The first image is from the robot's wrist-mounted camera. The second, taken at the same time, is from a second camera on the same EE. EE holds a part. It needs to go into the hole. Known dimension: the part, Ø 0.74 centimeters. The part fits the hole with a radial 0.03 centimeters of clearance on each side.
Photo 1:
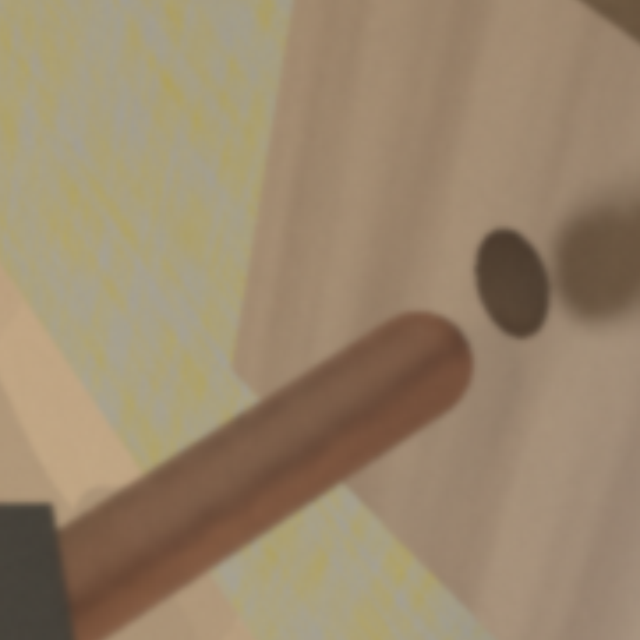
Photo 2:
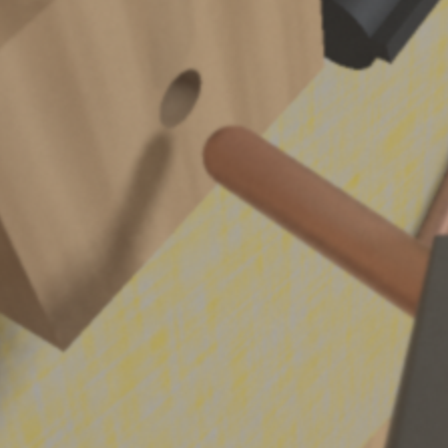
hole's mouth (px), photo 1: (511, 283)
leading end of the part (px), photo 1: (455, 341)
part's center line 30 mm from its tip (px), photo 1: (115, 562)
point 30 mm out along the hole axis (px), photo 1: (145, 399)
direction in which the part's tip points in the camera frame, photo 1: [0.77, -0.50, 0.40]
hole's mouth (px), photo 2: (180, 98)
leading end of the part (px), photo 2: (213, 142)
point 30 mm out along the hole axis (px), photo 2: (390, 213)
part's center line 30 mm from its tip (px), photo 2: (401, 269)
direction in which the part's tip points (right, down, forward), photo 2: [-0.77, -0.50, 0.40]
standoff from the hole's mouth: 7.4 mm
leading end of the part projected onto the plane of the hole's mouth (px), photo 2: (162, 114)
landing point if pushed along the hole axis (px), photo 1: (540, 313)

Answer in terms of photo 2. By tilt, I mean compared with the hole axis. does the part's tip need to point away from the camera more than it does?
no

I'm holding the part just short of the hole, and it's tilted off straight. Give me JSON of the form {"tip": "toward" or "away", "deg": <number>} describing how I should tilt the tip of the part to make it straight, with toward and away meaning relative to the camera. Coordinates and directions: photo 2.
{"tip": "toward", "deg": 12}

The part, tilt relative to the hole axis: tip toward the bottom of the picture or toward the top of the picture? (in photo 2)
up

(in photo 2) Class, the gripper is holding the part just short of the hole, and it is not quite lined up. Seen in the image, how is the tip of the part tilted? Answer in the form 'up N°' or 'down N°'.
up 4°

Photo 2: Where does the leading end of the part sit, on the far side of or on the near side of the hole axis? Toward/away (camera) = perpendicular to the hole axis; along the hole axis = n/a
near side

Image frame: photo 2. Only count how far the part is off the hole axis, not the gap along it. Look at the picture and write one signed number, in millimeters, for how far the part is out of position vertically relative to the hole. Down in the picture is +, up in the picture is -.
+2.7 mm

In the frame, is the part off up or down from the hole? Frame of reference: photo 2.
down

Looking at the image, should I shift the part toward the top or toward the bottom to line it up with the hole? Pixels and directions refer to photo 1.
Shift it toward the top of the image.

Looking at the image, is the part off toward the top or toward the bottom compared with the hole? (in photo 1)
It's off toward the bottom of the image.
